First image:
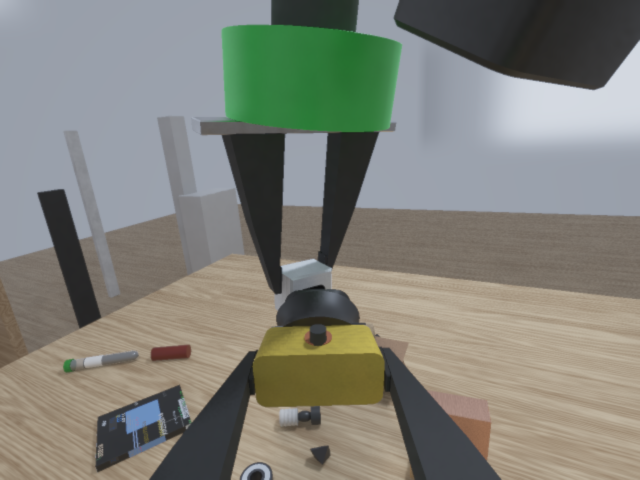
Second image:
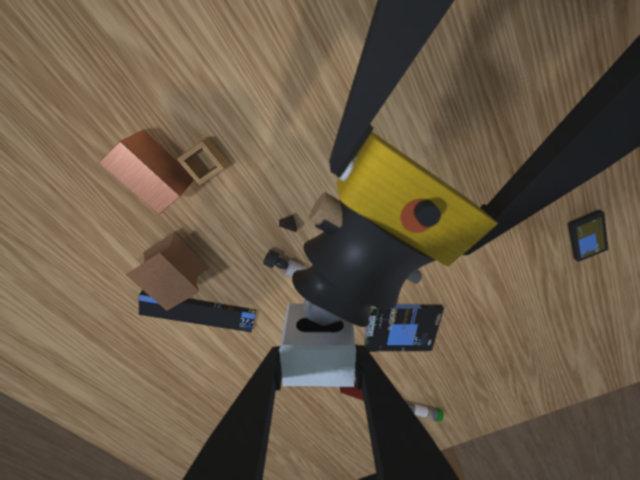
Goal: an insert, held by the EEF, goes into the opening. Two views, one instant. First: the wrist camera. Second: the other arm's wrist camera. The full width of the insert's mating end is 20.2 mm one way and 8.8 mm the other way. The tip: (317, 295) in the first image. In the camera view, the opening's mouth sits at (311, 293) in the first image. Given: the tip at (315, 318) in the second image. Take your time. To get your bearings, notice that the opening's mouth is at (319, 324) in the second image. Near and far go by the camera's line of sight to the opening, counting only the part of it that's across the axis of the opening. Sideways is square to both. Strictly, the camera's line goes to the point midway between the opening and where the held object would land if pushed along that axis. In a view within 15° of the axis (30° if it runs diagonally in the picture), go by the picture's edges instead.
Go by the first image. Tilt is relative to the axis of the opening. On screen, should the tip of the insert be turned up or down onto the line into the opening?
down
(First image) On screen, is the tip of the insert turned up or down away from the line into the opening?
up
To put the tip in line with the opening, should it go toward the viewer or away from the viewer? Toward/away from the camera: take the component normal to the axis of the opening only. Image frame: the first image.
toward
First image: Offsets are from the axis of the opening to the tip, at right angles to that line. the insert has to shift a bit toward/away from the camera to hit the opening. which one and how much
toward, 2 mm
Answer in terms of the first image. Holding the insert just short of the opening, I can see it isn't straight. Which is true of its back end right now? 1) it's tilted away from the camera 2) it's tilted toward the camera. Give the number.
2
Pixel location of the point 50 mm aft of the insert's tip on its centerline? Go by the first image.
(318, 344)
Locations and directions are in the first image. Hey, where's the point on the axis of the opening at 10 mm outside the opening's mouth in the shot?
(321, 299)
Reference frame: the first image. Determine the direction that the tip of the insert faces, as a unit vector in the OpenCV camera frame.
[-0.02, -0.30, 0.95]
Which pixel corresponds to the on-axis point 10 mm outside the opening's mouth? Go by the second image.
(319, 306)
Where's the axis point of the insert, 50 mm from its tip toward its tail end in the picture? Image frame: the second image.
(387, 229)
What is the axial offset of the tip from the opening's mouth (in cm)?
0.3 cm
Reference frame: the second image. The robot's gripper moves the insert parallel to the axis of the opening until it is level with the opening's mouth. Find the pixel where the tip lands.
(315, 324)
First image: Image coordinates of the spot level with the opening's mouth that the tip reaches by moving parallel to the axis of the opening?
(314, 293)
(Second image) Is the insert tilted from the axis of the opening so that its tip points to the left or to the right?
left
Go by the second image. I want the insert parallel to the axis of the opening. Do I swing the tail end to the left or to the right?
left
